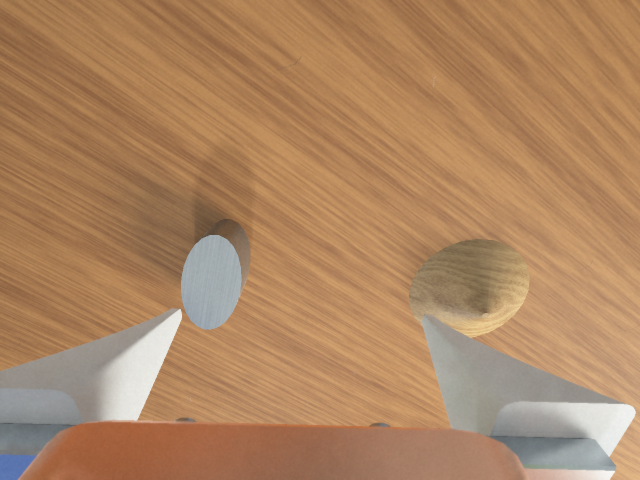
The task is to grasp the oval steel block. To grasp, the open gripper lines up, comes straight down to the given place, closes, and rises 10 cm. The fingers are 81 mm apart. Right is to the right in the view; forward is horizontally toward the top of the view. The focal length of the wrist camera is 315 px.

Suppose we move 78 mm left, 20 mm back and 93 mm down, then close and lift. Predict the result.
It's held firmly, and lifts cleanly.
